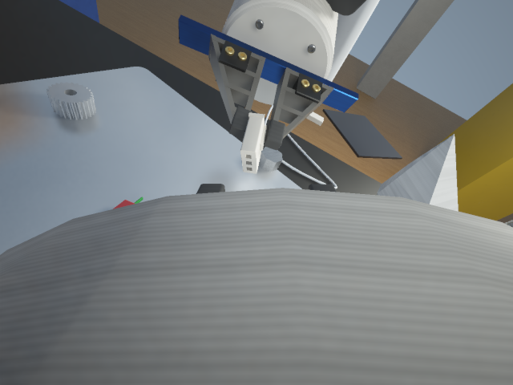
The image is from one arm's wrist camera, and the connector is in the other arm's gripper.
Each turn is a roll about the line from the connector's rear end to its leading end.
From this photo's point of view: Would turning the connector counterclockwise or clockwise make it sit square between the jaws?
Clockwise
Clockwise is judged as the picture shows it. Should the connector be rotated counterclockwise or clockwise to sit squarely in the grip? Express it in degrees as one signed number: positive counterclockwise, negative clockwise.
-19
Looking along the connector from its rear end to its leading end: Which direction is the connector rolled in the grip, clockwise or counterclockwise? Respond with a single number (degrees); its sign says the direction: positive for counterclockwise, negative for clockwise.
-19
